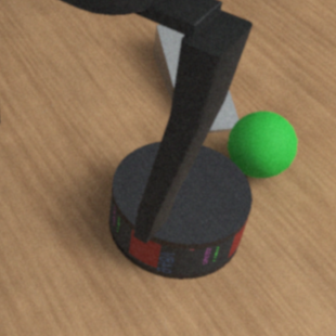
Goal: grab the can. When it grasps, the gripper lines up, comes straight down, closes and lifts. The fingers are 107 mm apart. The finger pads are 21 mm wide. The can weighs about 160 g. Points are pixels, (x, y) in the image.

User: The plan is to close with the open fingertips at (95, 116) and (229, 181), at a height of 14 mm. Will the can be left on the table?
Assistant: Yes
